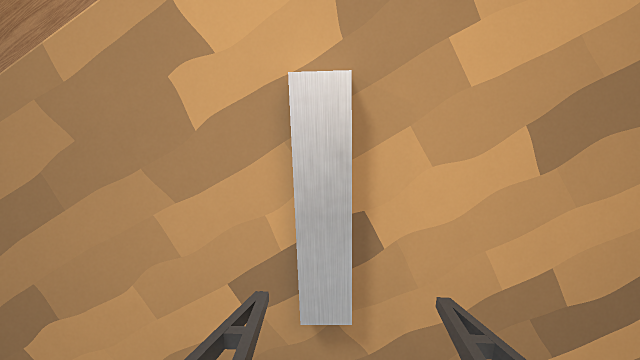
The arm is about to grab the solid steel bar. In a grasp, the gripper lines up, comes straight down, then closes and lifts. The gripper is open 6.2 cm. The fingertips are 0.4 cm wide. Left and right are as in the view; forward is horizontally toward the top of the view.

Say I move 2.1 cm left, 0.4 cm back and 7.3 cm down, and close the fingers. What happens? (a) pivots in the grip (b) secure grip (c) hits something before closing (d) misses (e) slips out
b

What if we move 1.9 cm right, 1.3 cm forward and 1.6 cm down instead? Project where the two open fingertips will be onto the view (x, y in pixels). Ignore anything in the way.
[320, 246] and [472, 250]
